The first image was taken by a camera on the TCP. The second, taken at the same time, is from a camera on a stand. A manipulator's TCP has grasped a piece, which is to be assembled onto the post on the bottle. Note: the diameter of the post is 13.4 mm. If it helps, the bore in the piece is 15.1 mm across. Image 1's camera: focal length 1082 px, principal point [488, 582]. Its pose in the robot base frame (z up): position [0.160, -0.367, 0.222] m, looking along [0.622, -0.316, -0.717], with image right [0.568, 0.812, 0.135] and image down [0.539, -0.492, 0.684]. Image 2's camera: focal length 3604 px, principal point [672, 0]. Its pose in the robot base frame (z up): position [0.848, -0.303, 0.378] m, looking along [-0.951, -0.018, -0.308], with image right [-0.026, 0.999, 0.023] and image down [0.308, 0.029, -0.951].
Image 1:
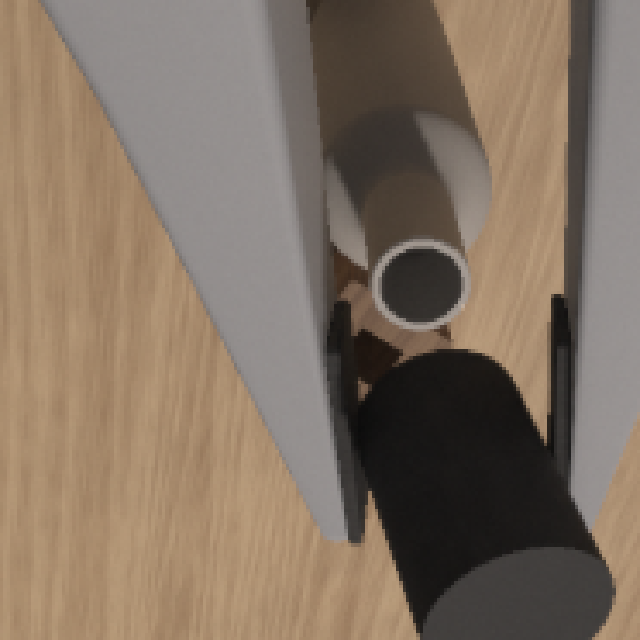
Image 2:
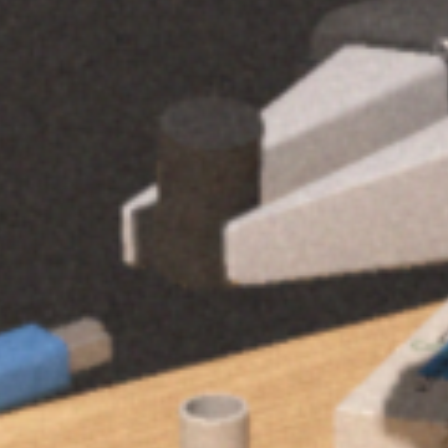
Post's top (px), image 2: [213, 407]
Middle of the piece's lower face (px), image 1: [437, 419]
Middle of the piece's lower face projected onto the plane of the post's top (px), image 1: [414, 290]
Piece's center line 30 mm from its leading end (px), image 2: [212, 123]

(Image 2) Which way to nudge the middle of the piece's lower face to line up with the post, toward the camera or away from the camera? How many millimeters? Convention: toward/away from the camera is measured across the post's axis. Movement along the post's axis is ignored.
Toward, 0.3 mm
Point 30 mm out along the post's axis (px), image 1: [445, 417]
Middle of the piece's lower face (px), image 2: [205, 262]
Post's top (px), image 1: [421, 286]
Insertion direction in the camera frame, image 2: [-0.02, 0.95, 0.31]

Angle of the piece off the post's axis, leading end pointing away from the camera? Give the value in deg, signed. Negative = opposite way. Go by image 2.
9.8

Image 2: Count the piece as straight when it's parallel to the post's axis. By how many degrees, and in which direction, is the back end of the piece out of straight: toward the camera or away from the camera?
9.8°, toward the camera
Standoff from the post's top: 29.4 mm
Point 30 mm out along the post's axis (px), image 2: [211, 260]
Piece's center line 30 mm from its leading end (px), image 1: [519, 618]
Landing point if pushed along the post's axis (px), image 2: [208, 406]

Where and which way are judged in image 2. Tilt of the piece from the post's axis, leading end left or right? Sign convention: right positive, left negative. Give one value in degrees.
-3.2

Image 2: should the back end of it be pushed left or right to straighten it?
left

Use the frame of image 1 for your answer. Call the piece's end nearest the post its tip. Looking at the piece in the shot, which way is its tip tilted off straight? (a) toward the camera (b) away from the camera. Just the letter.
a

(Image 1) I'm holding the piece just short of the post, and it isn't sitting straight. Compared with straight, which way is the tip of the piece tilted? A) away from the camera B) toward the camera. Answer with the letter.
B

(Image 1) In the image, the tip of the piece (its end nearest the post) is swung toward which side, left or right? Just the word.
left

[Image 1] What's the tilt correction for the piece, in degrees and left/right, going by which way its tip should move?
8.4° right
